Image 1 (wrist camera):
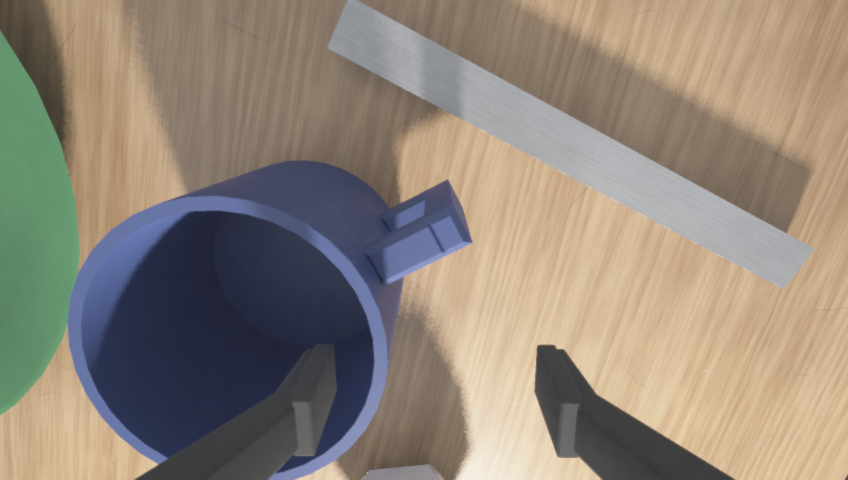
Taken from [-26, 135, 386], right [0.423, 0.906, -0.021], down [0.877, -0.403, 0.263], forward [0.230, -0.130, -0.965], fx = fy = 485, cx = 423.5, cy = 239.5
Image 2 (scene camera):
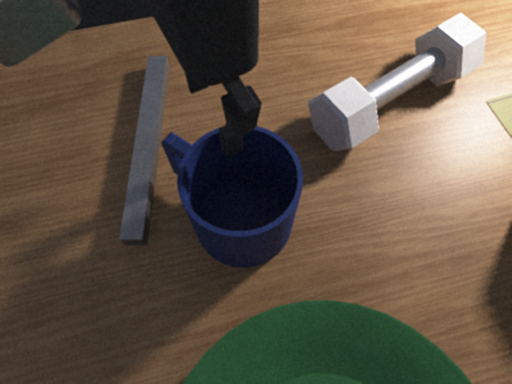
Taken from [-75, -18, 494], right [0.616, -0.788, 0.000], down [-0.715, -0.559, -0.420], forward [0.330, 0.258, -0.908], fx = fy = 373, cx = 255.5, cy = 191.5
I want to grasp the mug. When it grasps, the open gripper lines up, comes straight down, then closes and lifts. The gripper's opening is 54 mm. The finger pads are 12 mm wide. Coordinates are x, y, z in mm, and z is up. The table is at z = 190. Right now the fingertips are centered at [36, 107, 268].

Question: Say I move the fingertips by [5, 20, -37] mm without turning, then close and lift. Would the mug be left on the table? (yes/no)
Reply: yes
